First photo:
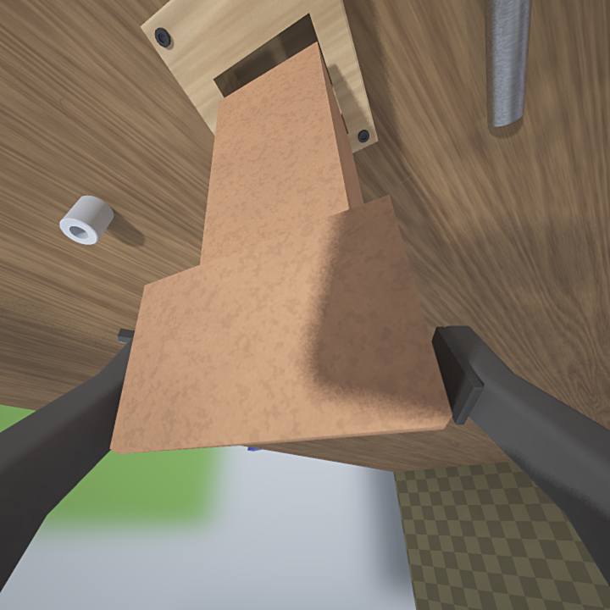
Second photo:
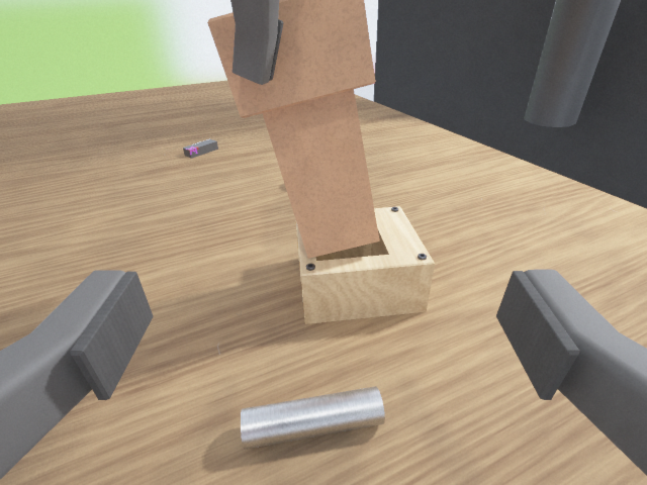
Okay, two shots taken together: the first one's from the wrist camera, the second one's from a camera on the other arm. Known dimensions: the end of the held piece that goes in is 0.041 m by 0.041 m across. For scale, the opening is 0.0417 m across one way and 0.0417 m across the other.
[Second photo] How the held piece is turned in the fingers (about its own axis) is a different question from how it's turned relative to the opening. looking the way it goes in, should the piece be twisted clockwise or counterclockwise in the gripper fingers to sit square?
clockwise
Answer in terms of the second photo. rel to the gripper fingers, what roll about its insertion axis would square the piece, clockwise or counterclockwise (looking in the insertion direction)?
clockwise
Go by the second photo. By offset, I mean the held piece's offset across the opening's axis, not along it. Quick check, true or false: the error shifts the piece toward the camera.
True
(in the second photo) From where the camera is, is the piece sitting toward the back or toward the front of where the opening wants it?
front
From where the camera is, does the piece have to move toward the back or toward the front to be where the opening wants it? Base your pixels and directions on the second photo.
back
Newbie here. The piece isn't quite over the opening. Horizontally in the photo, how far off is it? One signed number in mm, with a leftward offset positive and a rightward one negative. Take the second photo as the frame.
+5.0 mm
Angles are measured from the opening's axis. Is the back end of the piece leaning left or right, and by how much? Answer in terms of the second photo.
Left, 11°
